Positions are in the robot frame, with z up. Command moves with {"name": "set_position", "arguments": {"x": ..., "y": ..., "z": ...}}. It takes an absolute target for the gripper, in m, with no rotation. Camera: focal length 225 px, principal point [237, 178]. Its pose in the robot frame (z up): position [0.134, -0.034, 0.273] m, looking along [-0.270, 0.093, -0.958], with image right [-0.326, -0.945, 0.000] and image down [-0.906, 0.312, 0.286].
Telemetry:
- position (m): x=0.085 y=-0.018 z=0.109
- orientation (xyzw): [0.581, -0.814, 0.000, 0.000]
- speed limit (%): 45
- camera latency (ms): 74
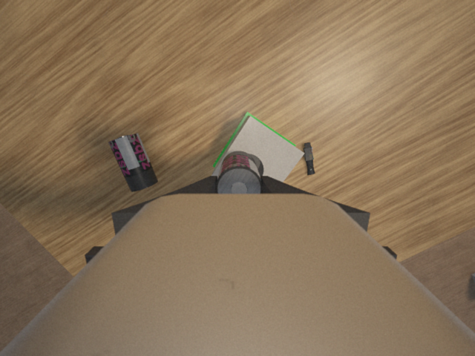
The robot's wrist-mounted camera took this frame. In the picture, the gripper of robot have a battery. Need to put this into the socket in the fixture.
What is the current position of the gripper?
x=0.085 y=-0.018 z=0.109

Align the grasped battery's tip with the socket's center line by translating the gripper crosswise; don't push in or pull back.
{"name": "set_position", "arguments": {"x": 0.078, "y": -0.024, "z": 0.109}}
